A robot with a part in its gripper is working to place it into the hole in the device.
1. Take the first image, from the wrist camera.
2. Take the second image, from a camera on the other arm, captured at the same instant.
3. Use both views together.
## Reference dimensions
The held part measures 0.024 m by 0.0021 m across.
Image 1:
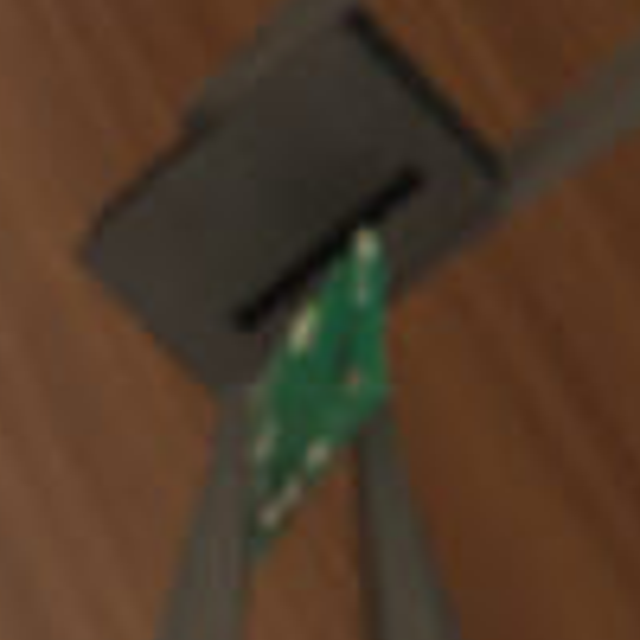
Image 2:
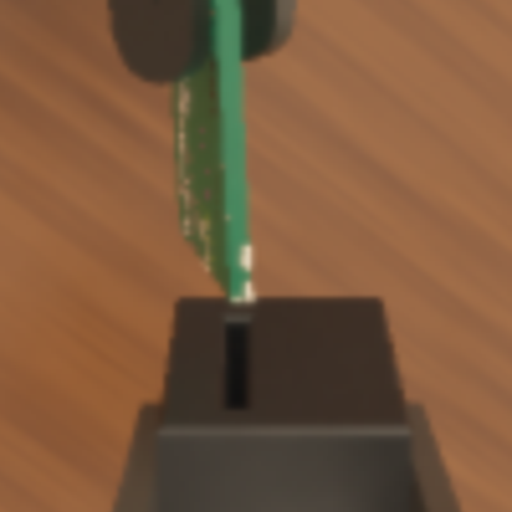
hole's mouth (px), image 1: (327, 255)
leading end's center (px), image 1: (303, 334)
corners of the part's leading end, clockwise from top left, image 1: (363, 231), (381, 242), (245, 433), (227, 422)
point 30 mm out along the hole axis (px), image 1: (311, 378)
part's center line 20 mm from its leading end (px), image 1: (296, 430)
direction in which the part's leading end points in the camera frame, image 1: [0.05, -0.44, 0.90]
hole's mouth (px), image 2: (236, 359)
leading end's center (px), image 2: (213, 264)
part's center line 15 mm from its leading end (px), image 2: (206, 122)
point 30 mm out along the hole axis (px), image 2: (234, 68)
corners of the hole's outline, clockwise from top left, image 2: (226, 317), (248, 317), (247, 408), (221, 408)
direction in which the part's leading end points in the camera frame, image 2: [0.04, 0.90, 0.44]
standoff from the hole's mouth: 8.6 mm
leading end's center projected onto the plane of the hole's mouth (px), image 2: (214, 342)
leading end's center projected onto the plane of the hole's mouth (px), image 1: (307, 301)

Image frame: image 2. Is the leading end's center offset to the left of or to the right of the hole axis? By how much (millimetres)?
2.2 mm left

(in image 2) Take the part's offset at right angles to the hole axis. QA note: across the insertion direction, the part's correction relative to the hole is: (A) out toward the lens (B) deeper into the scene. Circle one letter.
A

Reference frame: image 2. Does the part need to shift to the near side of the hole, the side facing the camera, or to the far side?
near

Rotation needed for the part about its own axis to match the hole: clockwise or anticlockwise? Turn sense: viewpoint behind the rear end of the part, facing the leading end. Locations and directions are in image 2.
clockwise

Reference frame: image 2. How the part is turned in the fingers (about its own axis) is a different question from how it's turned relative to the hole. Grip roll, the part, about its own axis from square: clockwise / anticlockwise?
clockwise

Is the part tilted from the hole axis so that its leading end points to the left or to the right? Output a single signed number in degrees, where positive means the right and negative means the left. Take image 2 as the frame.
2

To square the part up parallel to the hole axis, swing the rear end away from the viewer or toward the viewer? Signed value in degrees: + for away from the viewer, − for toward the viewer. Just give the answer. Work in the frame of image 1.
-1

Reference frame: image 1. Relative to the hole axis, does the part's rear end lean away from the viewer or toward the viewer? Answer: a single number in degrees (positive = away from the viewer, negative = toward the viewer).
1
